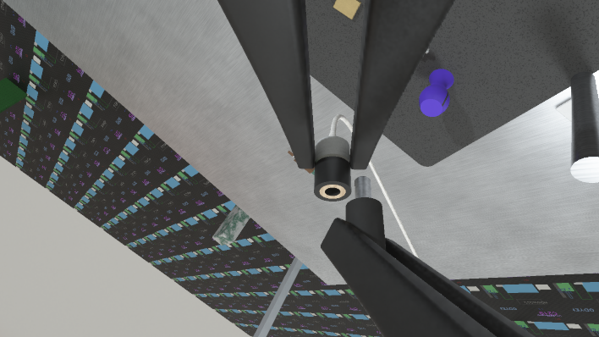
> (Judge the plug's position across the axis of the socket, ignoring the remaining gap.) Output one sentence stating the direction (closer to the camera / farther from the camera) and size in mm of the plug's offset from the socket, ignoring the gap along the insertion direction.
The plug is 17.6 mm closer to the camera.

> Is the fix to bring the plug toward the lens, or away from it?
Away from the lens, 17.6 mm.

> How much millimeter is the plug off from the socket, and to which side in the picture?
11.1 mm to the right

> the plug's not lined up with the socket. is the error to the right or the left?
to the right

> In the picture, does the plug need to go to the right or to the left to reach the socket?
It needs to go to the left.
